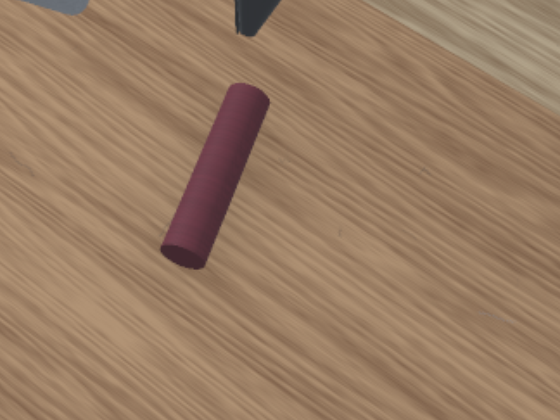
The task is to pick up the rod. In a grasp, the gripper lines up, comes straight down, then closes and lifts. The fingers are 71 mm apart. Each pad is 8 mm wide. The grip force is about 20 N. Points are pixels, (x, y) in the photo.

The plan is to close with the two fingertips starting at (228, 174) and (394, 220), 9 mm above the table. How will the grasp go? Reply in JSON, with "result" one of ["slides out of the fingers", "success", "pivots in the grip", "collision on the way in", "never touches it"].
{"result": "collision on the way in"}
